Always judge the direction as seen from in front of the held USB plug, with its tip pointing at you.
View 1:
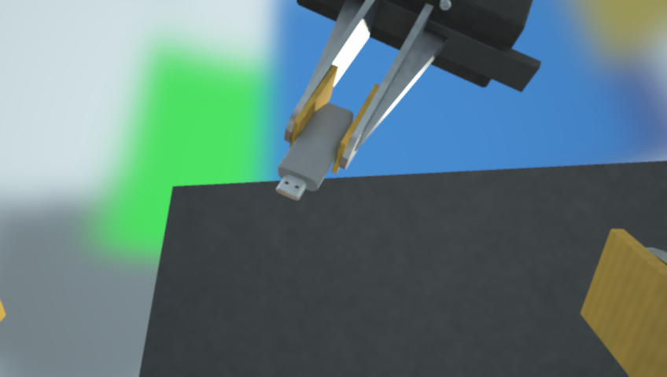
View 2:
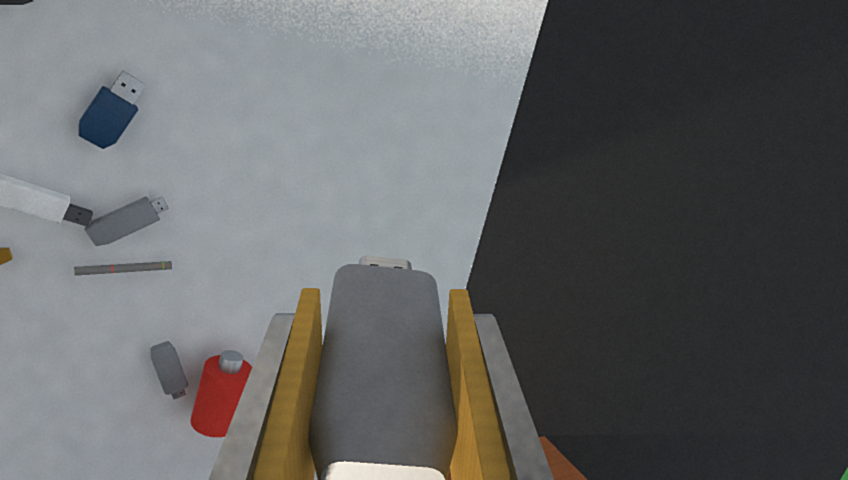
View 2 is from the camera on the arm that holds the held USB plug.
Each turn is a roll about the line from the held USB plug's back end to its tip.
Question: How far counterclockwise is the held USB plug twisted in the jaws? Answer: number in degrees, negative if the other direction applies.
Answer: 6

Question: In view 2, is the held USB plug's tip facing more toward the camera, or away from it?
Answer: Away

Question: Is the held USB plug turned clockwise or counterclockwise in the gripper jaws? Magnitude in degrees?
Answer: Counterclockwise, 6 deg
